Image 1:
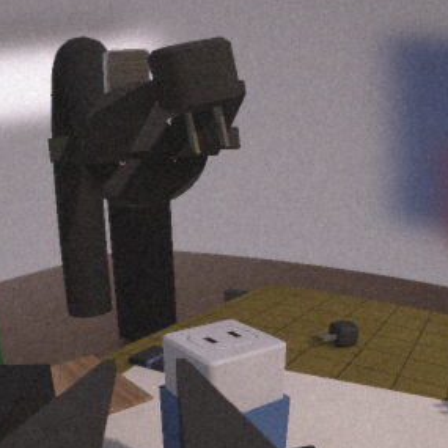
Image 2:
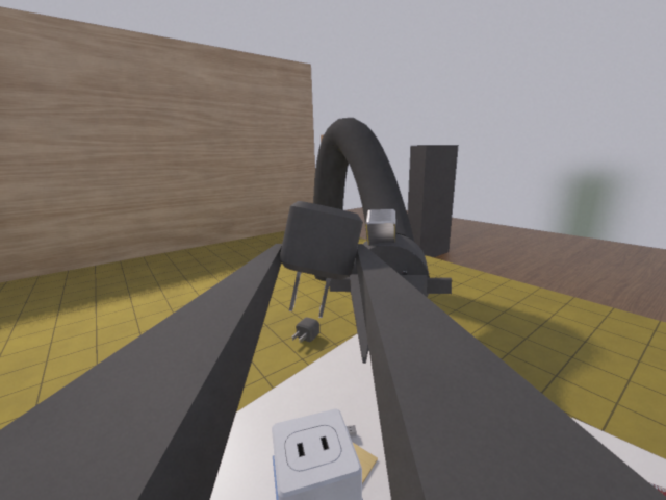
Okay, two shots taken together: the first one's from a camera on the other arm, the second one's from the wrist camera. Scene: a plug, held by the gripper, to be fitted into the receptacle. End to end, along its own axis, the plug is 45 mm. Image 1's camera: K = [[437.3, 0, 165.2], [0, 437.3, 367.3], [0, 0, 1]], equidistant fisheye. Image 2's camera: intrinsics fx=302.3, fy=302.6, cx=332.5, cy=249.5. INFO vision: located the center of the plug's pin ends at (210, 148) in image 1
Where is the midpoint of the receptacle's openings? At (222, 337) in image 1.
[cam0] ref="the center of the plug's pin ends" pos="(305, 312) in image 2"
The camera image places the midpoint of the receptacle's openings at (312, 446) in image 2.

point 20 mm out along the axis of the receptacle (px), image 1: (222, 292)
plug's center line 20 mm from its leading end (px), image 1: (200, 102)
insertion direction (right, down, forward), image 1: [0.06, 0.91, 0.41]
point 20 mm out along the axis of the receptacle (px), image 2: (311, 415)
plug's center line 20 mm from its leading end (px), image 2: (315, 267)
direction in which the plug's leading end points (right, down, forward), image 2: [-0.21, 0.98, 0.06]
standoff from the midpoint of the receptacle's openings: 81 mm
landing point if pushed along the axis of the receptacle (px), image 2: (314, 456)
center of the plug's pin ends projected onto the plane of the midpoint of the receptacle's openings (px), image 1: (216, 333)

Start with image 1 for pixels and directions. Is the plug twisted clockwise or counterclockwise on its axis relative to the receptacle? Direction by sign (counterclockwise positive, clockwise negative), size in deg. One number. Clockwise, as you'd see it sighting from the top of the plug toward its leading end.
-15

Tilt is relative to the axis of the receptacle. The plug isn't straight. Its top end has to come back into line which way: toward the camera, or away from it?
away

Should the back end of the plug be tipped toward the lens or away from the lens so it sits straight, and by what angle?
Away from the lens, 17°

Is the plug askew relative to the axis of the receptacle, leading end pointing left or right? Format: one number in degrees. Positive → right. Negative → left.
9

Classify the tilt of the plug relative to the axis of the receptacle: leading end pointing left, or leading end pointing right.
right

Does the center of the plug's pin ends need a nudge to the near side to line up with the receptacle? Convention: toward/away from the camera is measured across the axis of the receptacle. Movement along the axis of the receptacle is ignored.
yes

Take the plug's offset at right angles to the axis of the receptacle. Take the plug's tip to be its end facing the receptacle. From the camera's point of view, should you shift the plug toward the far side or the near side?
The near side

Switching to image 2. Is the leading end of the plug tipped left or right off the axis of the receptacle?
left

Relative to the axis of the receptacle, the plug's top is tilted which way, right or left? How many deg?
15 degrees right
